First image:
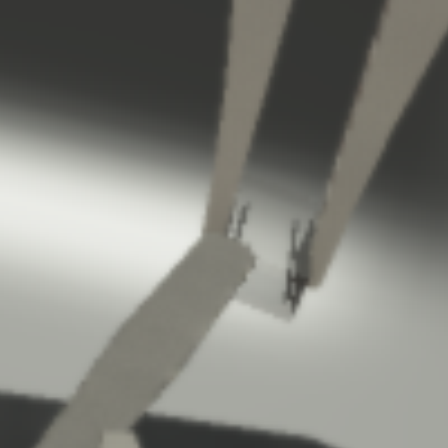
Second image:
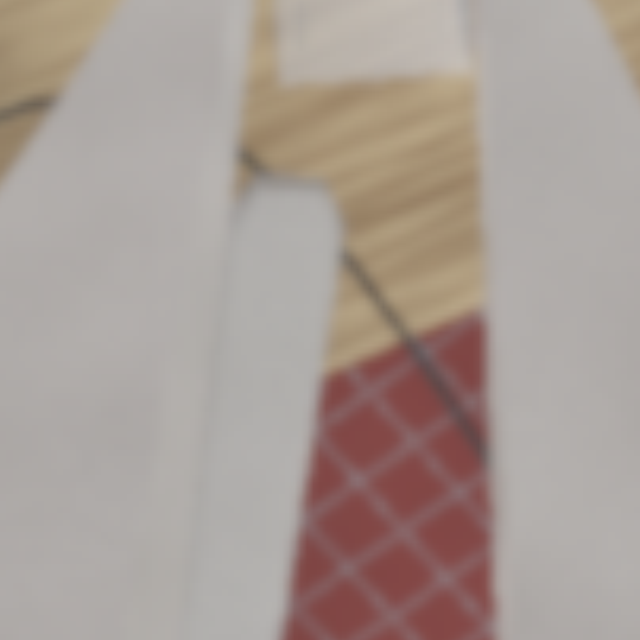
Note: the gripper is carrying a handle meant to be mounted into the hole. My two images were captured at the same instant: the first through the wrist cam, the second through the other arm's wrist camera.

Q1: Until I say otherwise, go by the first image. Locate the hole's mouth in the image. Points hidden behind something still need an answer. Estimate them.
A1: [258, 284]
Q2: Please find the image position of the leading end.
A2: [232, 244]
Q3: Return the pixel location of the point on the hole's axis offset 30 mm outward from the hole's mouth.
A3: [247, 355]
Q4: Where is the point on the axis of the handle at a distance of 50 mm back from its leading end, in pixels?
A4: [157, 339]
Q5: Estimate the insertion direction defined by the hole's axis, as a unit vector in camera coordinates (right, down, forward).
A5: [0.21, -0.46, 0.86]
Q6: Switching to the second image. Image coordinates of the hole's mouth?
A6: [370, 46]
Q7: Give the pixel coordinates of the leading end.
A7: [289, 183]
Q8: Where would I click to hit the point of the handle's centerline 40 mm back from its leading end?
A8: [238, 551]
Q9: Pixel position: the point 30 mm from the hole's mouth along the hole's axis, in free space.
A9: [372, 329]
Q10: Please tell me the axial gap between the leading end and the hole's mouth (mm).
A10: 7.0 mm
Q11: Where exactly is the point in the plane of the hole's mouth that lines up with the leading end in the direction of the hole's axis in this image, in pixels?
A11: [286, 109]
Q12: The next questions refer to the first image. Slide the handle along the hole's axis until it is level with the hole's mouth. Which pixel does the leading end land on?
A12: [235, 230]
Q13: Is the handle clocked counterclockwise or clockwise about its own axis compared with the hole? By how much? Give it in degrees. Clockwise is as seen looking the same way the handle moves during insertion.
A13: Counterclockwise, 1 degree
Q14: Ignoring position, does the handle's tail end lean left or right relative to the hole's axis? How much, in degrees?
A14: Left, 7 degrees
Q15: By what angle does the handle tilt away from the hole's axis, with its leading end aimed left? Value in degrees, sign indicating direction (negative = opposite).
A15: -7
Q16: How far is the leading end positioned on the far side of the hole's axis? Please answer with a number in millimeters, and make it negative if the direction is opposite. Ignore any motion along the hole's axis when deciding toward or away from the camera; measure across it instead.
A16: -8.2
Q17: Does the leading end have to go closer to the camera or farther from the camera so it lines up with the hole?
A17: Farther
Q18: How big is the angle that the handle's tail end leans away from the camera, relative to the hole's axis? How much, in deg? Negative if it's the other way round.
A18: -3
